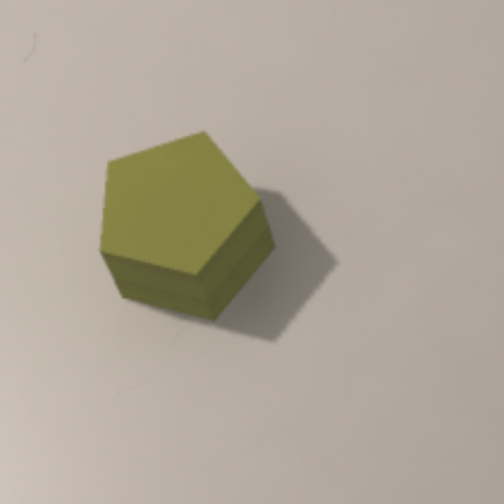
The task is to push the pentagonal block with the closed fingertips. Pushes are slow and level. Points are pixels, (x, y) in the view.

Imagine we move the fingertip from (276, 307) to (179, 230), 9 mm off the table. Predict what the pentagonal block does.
It slides along with almost no turn.
